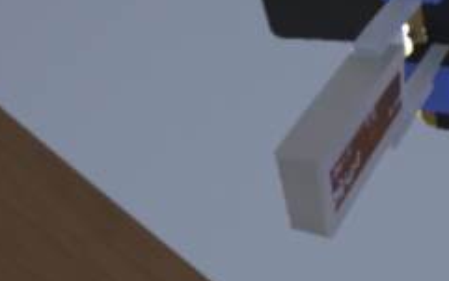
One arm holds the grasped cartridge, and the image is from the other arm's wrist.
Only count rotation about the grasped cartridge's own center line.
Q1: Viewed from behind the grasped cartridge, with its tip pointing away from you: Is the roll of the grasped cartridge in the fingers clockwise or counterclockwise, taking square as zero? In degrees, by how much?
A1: Counterclockwise, 6 degrees
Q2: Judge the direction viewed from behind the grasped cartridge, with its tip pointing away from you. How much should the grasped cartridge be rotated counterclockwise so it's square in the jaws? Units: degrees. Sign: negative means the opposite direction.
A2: -6
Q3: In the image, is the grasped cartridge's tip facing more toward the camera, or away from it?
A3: Toward
